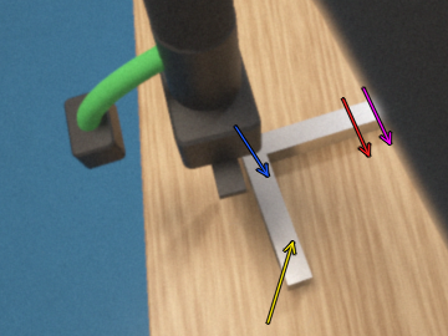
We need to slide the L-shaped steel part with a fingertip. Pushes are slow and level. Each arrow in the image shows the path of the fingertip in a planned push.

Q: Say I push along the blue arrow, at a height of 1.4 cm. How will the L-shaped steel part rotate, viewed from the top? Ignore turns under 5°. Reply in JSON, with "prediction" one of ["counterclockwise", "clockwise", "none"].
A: {"prediction": "counterclockwise"}
